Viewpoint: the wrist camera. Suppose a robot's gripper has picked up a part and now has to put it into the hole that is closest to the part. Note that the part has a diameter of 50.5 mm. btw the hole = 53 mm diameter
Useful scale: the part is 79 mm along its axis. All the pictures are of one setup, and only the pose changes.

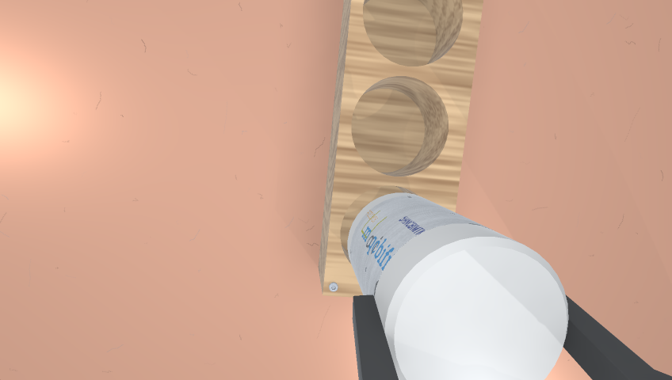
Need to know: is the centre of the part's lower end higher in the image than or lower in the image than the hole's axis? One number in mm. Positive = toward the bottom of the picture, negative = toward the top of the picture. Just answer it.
-0.1
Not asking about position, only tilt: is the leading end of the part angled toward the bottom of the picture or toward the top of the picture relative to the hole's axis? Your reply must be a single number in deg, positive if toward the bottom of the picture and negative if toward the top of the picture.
-2

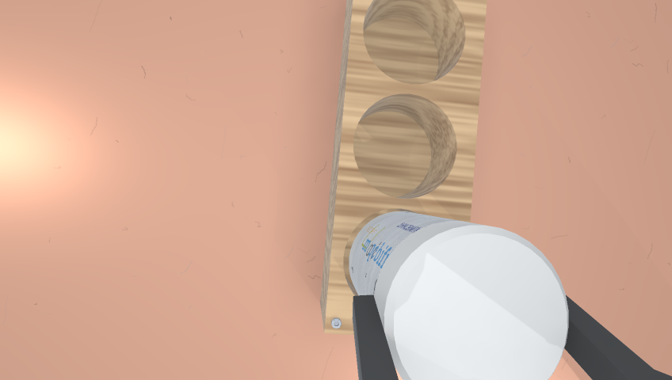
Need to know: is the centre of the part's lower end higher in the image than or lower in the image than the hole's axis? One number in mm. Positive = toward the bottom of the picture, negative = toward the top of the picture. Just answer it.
0.0
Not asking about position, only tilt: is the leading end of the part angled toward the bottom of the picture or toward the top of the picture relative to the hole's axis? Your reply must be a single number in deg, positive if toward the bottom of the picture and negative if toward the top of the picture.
0

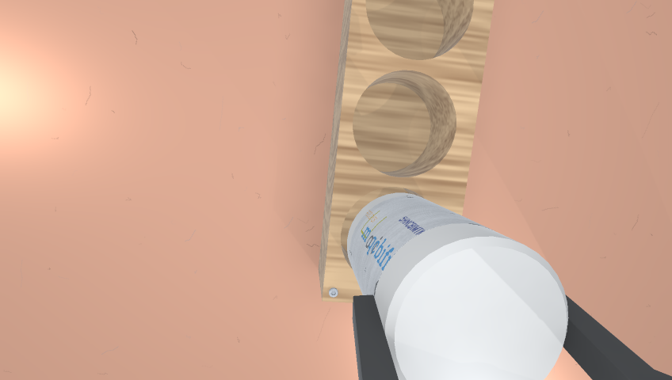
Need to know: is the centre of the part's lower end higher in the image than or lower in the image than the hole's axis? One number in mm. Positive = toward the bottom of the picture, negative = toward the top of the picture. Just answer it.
0.0
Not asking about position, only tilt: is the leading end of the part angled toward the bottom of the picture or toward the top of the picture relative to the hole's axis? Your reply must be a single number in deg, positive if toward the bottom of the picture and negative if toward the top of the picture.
0

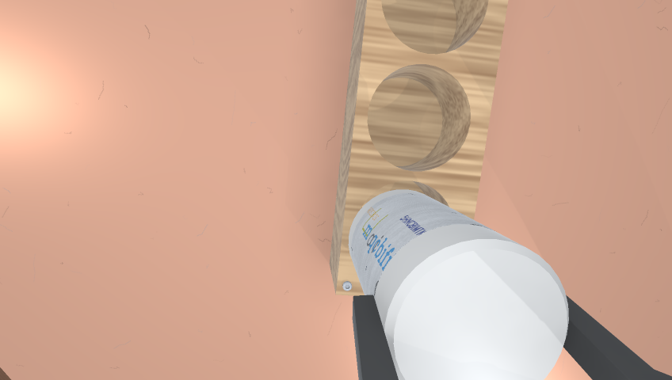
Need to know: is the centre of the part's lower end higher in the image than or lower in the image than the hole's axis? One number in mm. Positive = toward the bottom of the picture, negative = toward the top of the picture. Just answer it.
1.2
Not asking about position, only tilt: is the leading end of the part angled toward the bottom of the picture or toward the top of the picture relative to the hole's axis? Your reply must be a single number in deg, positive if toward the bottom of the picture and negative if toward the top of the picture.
-2

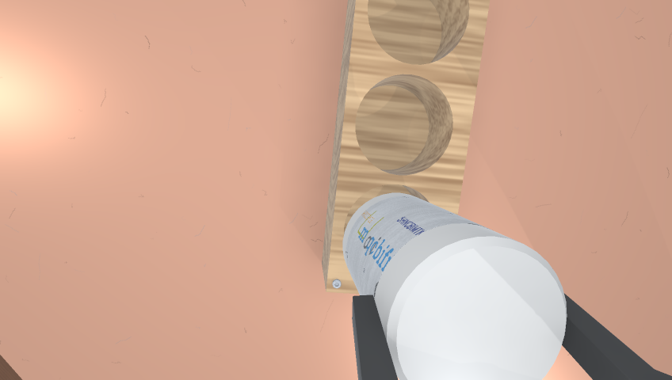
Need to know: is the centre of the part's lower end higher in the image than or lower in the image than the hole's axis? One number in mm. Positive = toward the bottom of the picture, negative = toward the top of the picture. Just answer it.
0.0
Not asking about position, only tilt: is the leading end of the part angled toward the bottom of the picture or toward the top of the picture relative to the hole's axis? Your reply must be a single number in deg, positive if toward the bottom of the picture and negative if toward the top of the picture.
0

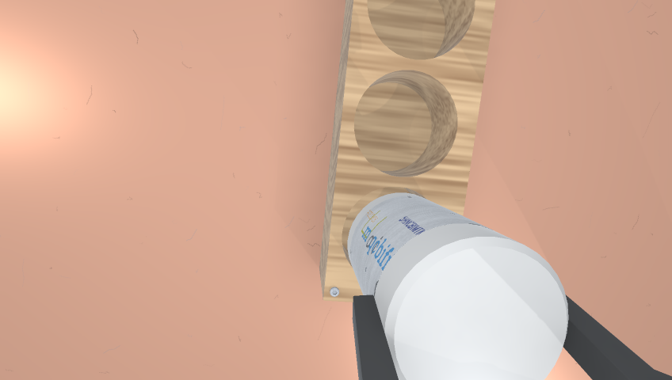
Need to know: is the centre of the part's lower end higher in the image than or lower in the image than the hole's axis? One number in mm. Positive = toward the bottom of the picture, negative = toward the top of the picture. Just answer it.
0.0
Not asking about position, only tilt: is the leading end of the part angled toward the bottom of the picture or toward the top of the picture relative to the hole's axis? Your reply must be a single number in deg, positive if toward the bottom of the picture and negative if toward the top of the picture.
0

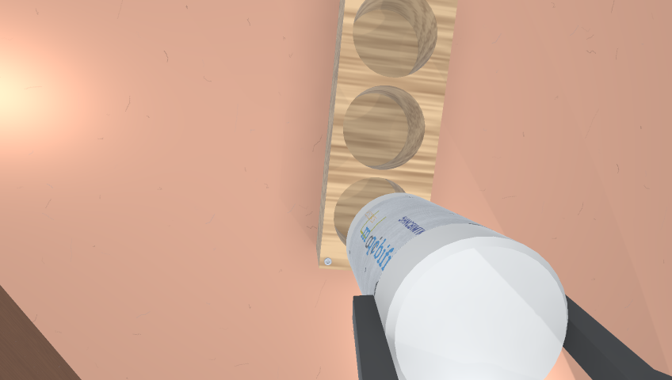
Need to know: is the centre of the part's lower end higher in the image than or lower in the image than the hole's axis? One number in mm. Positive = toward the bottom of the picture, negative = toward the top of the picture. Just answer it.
0.0
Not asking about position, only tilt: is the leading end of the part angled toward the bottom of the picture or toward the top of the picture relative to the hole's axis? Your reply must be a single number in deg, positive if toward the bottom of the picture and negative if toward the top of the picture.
0

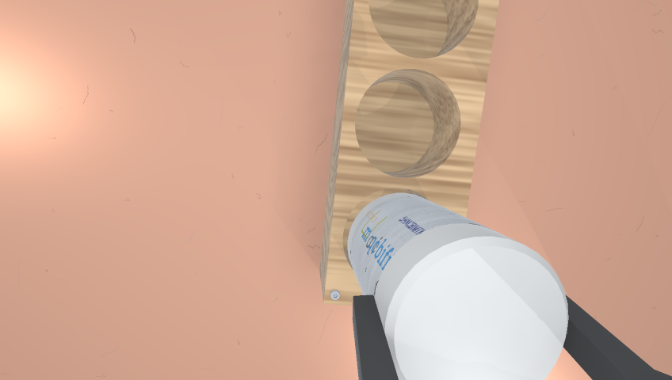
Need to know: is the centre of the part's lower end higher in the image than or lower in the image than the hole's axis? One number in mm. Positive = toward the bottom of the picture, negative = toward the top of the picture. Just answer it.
0.0
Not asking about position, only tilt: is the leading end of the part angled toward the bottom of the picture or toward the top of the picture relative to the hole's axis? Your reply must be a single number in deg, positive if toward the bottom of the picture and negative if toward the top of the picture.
0
